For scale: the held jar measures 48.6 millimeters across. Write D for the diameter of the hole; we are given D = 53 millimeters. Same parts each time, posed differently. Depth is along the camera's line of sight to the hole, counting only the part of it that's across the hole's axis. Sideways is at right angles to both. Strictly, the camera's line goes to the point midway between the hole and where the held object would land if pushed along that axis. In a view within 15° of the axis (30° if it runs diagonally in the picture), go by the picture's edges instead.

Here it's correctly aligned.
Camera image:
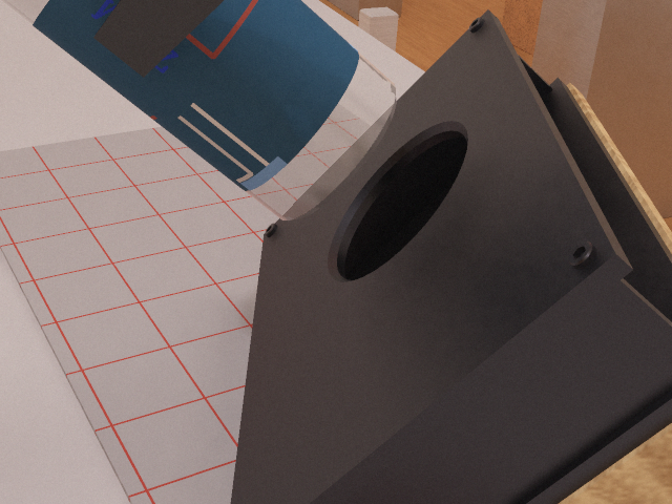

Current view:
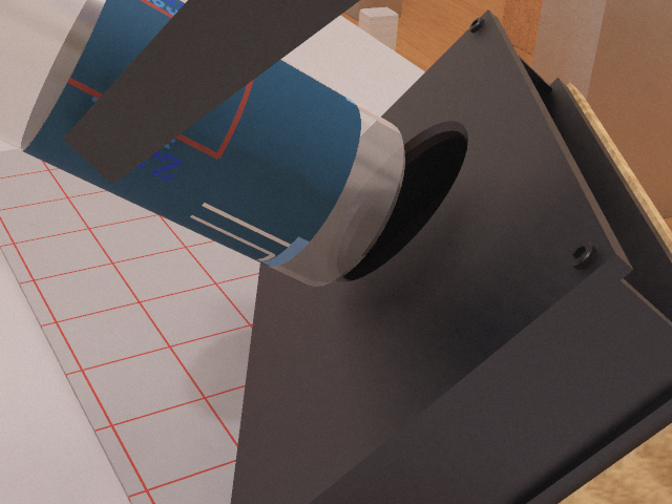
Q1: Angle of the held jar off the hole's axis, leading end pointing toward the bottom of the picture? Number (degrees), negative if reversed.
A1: -10.4
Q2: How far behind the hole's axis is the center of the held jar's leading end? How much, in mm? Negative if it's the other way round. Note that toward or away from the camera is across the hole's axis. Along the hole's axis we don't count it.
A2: -11.3
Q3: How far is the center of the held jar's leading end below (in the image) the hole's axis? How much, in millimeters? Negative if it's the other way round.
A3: 8.6
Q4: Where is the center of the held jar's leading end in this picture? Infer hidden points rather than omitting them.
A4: (353, 206)

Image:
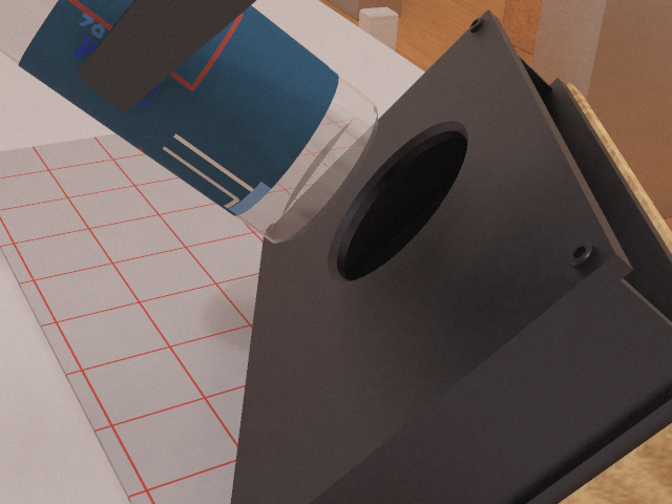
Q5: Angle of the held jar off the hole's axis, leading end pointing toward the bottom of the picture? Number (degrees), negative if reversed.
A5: -2.7
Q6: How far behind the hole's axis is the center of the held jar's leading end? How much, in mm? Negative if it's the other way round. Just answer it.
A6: 3.4
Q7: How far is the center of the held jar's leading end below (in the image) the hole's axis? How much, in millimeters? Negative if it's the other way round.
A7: 6.9
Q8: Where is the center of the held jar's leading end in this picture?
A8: (326, 175)

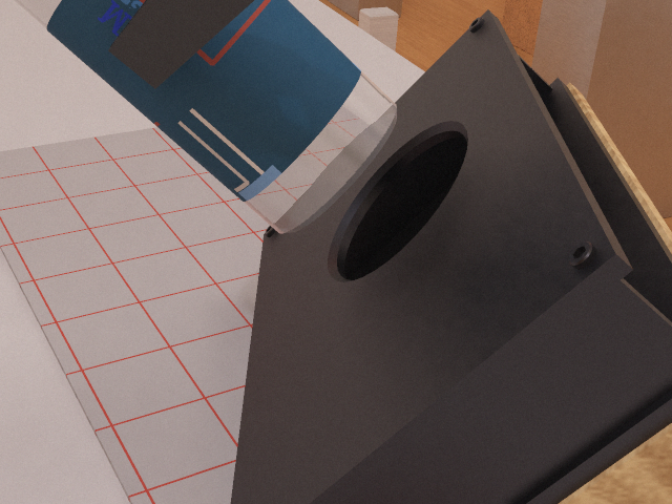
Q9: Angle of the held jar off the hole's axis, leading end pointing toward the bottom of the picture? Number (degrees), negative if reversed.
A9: 2.8
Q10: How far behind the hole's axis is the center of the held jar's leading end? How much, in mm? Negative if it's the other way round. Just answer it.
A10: 1.8
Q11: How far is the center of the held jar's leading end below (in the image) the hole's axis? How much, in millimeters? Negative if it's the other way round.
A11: 3.7
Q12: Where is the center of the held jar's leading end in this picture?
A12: (340, 172)

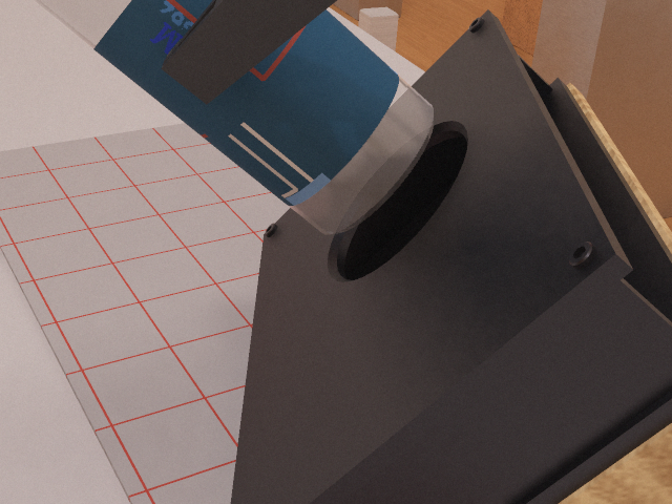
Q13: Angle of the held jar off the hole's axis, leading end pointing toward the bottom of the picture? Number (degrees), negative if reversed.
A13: 0.3
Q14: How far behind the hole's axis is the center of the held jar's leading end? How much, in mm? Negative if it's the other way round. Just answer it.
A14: 8.5
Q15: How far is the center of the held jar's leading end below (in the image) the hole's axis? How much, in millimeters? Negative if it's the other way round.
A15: -3.3
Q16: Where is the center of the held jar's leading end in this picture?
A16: (379, 172)

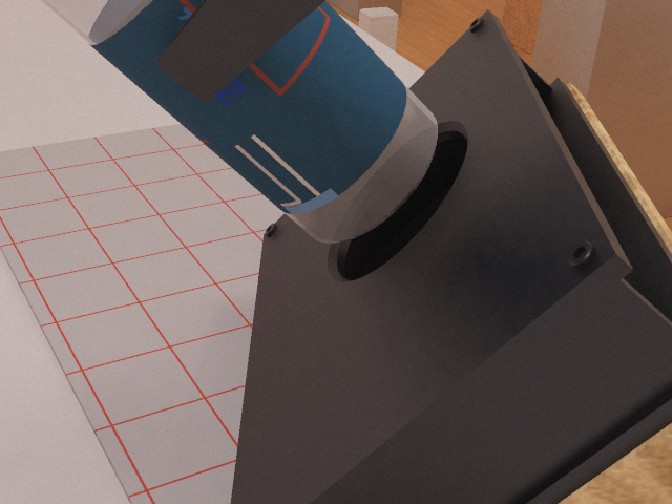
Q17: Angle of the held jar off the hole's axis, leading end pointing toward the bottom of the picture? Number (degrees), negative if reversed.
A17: 3.3
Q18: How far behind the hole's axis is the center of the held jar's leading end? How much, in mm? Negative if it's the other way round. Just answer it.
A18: 2.8
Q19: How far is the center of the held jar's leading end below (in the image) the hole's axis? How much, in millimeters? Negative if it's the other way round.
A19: -1.1
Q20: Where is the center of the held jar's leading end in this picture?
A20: (374, 177)

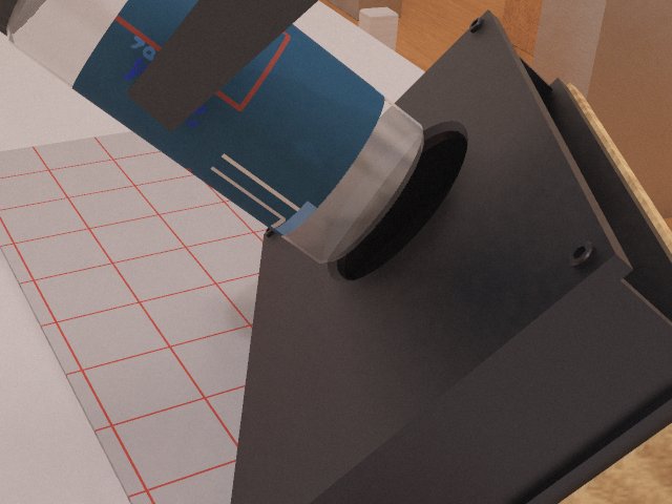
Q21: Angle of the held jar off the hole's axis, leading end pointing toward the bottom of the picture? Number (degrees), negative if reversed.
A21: -2.9
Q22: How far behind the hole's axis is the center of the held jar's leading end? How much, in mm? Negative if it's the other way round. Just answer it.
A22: 0.4
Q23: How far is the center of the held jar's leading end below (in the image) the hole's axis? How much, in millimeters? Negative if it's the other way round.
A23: 3.2
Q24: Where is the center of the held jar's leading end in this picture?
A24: (372, 196)

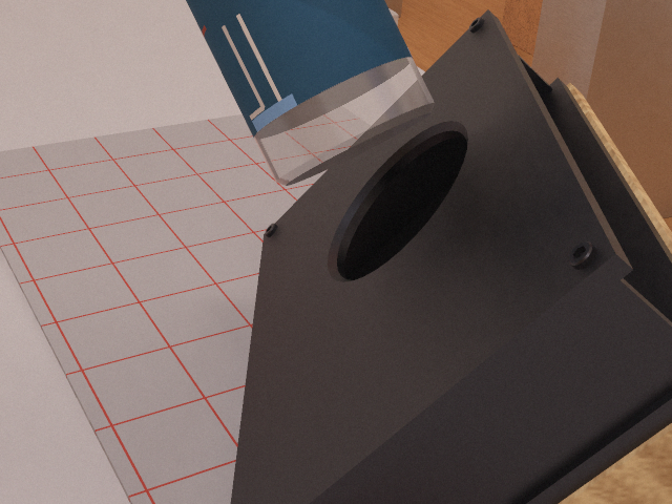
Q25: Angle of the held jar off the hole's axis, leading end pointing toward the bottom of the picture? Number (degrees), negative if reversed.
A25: 23.7
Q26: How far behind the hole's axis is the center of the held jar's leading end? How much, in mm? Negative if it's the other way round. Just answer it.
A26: -2.0
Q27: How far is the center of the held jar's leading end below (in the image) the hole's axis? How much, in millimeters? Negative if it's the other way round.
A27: -4.2
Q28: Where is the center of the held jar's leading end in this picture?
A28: (358, 149)
